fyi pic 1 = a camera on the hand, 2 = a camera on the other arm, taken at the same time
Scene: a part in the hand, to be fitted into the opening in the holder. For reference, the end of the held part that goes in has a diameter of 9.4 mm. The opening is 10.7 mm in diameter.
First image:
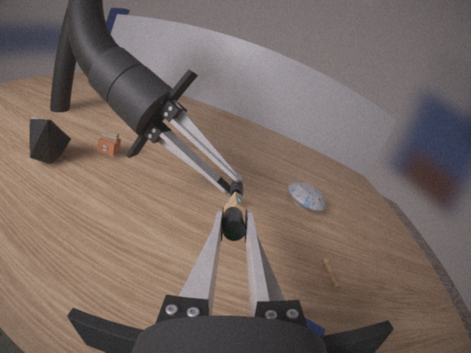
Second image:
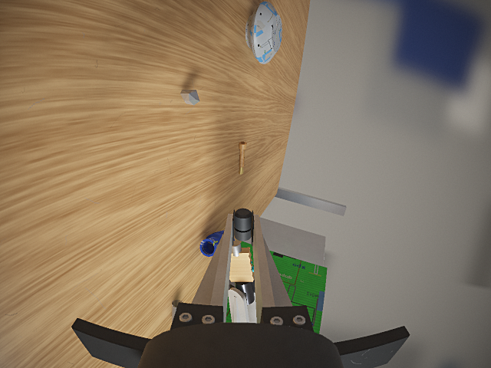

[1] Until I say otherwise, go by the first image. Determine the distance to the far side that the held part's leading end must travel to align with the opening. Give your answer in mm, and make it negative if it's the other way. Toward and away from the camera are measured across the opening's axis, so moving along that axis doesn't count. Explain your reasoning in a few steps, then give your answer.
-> The first image: tip at [231, 200], opening at [236, 193]
The second image: tip at [235, 243], opening at [242, 235]
Let g be the gap along the axis, d the offset away from the first image's camera, and s the offset to the right in the first image
s ≈ -5.1 mm
In the first image it looks 7.3 mm out along the axis: 0.43 g + 0.9 d + 0.02 s = 7.3
In the second image it looks 6.8 mm out along the axis: 0.79 g - 0.4 d - 0.46 s = 6.8
Solving: g = 7.9 mm, d = 4.5 mm
=> -4.5
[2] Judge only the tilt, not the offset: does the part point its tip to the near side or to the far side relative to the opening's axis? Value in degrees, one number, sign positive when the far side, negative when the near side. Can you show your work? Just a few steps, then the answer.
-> If it were straight, the part would be seen about 27° from end-on
It's seen about 18° from end-on
Its rear end leans 27 - 18 = 9° to the near side, so its tip points to the far side
=> 9
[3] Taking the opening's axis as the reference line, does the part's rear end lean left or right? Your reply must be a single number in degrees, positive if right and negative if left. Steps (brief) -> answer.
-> Tip at [231, 200]
50 mm back along its center line: [233, 218]
If it were straight, that would be at [230, 227]
The difference has a component of 2.8 px right
At about 1.2 px/mm, that's 2.8 / 1.2 = 2.3 mm
Its rear end leans asin(2.3 / 50) = 3° that way, so its tip points left
=> 3
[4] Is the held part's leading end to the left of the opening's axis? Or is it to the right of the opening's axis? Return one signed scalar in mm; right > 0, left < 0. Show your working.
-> Tip at [231, 200], opening at [236, 193]
Gap along the axis ≈ 7.8 mm
Pushed straight in, it lands at [231, 197]
Its miss has a component of 4.7 px left
Scale that way ≈ 0.93 px/mm
Offset = 4.7 / 0.93 = 5.1 mm
=> -5.1
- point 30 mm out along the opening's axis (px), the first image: [236, 207]
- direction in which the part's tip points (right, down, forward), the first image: [-0.03, -0.20, 0.98]
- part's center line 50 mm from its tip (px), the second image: [243, 283]
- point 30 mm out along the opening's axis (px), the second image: [242, 261]
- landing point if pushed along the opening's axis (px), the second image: [234, 236]
